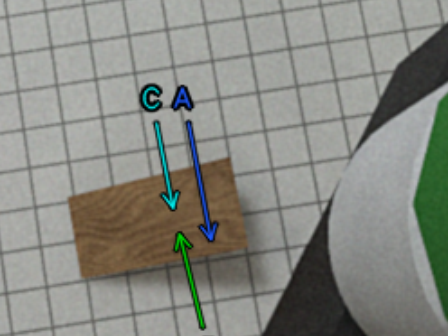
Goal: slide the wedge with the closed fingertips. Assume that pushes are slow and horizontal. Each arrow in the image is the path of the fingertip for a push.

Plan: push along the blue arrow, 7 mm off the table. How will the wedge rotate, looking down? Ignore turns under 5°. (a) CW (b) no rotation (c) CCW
a
